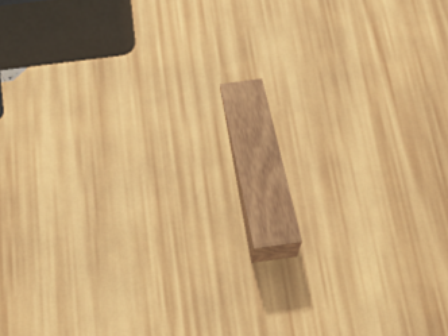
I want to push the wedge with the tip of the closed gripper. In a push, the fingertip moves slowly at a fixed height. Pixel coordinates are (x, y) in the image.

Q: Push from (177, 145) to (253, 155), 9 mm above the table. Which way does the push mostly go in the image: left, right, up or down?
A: right

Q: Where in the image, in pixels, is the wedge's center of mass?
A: (262, 185)

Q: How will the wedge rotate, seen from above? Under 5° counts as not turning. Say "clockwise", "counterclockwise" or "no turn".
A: clockwise
